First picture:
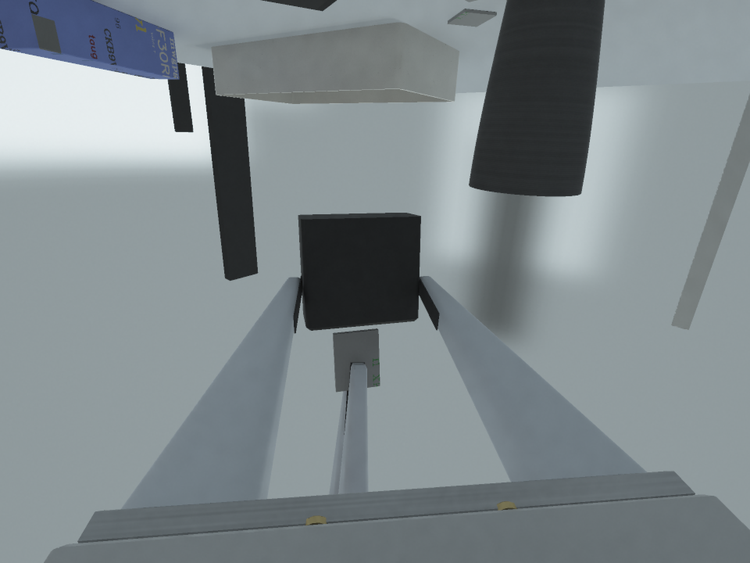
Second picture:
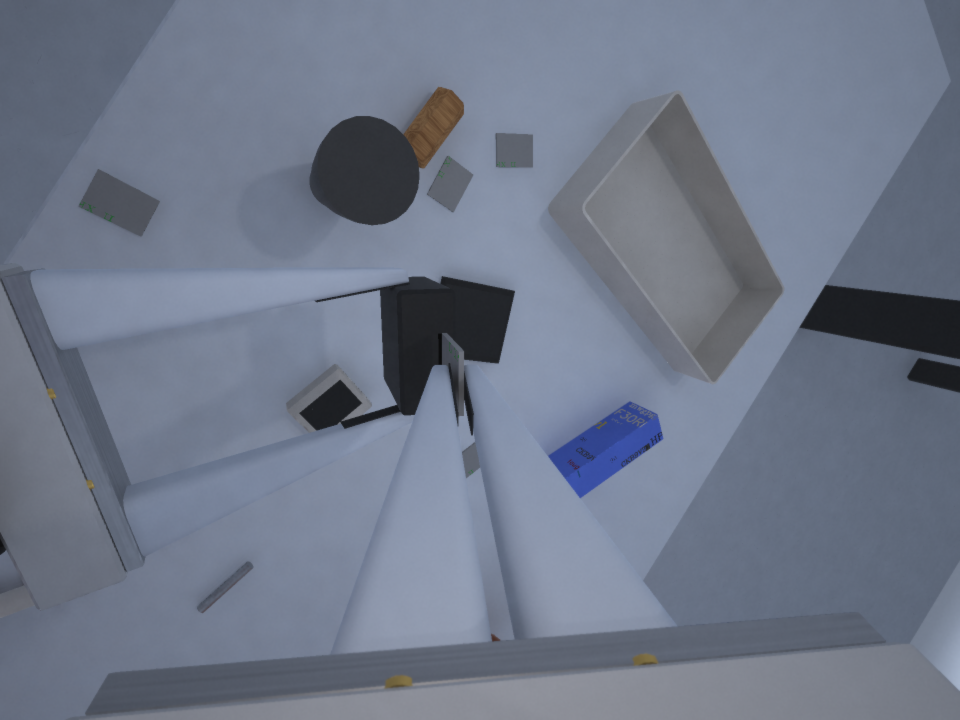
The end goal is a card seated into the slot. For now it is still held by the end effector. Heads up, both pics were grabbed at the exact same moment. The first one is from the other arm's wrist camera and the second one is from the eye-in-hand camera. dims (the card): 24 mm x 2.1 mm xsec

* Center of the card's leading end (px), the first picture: (355,331)
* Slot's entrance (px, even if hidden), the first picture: (350,315)
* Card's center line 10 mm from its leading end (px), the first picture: (356,349)
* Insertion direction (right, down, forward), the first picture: [0.00, -0.97, -0.25]
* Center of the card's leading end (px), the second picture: (444,361)
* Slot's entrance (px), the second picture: (441,361)
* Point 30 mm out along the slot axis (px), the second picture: (461,381)
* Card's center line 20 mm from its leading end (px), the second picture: (454,374)
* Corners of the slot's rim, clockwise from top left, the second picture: (438,333), (444,333), (445,388), (438,388)
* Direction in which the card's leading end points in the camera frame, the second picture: [-0.25, -0.25, 0.93]
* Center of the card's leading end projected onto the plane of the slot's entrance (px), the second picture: (439,356)
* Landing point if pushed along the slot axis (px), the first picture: (355,315)

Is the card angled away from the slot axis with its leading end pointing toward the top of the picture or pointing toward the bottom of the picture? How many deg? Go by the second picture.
1° down

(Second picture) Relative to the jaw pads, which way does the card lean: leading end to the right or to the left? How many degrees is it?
8° left

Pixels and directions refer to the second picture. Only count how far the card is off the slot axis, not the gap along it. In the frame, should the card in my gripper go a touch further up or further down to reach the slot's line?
down

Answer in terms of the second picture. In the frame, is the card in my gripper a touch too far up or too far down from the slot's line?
up

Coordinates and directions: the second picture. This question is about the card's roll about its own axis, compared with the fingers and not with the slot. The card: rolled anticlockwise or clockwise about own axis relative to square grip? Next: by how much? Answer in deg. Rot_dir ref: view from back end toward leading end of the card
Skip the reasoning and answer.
1° anticlockwise

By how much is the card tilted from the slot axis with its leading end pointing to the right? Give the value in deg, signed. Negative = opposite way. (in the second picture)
+4

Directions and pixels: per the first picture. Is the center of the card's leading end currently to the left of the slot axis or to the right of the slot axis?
Right

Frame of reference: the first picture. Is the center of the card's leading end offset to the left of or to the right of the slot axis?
Right
